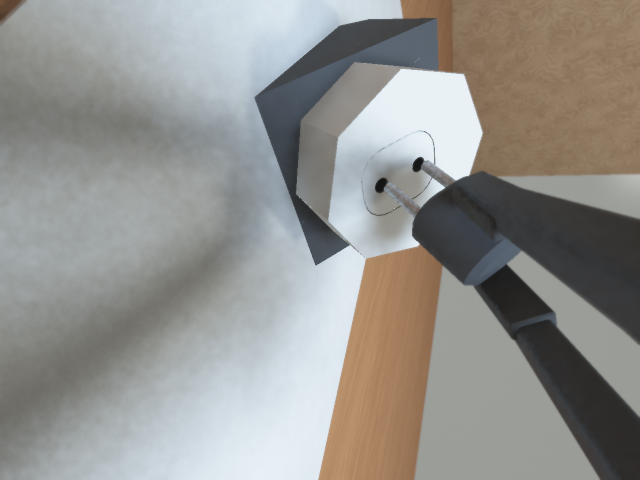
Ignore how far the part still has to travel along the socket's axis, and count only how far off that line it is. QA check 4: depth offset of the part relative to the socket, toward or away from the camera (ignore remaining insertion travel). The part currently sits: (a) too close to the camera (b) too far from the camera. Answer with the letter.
a

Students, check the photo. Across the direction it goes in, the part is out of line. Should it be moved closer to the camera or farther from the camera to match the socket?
Farther

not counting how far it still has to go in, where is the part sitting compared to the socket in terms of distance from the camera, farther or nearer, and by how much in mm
nearer, 1.4 mm

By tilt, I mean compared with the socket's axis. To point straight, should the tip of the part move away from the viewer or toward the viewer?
away

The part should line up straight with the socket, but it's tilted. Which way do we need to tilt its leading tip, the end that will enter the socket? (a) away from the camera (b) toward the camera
a

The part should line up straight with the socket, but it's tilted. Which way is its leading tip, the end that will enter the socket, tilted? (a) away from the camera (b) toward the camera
b

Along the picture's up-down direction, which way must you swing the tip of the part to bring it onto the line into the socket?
Downward

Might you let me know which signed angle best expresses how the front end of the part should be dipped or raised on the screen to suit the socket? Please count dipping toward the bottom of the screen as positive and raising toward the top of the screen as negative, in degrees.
+11°

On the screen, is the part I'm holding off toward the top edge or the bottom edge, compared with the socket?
top

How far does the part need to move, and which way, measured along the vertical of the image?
0.9 mm toward the bottom

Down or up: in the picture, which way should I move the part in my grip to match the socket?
down
